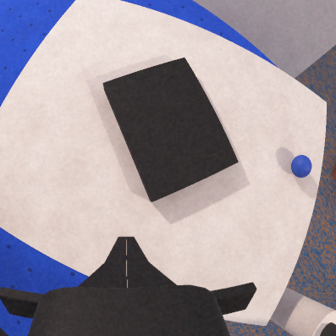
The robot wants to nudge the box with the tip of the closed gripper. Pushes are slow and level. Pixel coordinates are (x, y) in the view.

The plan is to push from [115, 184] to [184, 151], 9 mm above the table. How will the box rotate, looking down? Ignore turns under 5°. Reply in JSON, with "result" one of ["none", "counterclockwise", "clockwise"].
{"result": "counterclockwise"}

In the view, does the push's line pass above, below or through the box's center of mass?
Below it

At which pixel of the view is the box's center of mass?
[170, 123]

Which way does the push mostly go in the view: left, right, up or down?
right
